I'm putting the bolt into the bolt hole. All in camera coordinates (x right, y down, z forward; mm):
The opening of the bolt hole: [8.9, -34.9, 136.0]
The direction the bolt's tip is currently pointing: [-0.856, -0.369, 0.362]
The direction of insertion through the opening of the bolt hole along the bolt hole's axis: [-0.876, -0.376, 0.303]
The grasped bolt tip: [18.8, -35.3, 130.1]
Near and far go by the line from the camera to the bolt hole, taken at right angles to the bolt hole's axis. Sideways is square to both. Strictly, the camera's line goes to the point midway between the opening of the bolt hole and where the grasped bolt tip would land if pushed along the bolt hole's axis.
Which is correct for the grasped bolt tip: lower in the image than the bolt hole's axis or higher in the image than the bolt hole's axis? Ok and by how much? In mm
higher, 4.9 mm
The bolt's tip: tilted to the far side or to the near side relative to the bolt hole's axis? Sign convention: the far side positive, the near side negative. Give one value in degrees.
3
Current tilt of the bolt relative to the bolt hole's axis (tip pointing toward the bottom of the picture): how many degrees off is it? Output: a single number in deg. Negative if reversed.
1
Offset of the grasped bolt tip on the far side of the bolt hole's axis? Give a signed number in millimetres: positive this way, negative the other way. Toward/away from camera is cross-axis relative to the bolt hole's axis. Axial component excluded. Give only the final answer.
-1.5
